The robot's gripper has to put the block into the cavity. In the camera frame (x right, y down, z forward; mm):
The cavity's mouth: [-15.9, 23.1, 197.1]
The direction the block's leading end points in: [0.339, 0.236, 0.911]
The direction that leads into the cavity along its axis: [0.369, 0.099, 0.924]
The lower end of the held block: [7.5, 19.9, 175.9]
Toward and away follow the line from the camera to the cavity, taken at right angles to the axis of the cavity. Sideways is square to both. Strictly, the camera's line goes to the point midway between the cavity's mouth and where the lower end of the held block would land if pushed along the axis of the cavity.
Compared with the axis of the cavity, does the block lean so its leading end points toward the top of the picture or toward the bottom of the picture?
Down

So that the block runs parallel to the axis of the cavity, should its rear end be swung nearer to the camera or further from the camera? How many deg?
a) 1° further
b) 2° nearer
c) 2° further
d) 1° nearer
c

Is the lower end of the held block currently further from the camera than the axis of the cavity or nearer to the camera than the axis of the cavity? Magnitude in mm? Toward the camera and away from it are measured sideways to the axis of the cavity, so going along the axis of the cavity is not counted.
Nearer, 29.7 mm
